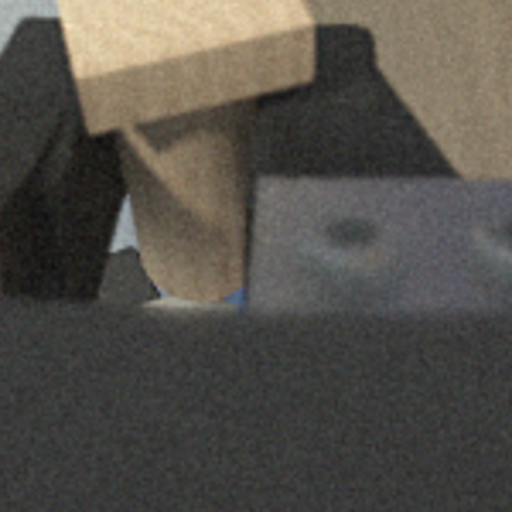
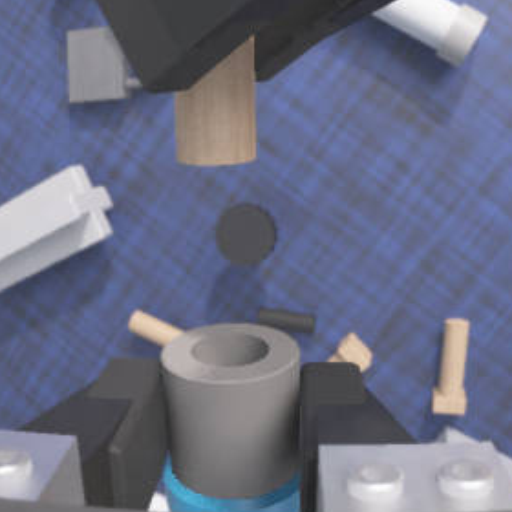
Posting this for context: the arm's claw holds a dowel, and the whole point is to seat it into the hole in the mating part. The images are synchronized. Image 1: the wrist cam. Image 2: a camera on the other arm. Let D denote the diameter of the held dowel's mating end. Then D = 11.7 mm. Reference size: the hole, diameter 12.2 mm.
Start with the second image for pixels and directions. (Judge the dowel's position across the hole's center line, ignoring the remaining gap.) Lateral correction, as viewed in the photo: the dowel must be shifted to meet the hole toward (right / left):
Right

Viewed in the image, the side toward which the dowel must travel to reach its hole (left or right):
Right

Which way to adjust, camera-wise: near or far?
Near.

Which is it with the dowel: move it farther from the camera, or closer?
Move it closer to the camera, 4.0 mm.

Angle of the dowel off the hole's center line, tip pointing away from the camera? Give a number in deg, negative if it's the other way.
0
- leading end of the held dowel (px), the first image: [200, 246]
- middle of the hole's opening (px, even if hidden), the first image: [187, 375]
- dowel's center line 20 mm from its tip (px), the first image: [188, 144]
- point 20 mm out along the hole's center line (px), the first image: [175, 309]
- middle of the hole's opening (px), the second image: [230, 349]
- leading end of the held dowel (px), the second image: [216, 158]
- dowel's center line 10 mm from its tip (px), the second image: [214, 90]
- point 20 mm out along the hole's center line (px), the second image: [225, 223]
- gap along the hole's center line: 28.9 mm
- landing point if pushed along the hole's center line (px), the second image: [223, 338]
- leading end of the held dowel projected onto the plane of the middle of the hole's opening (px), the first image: [213, 352]

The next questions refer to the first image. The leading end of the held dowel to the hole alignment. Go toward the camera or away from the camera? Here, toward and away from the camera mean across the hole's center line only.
toward

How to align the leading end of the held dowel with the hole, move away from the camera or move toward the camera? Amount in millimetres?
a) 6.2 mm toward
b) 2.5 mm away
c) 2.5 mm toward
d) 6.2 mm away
c
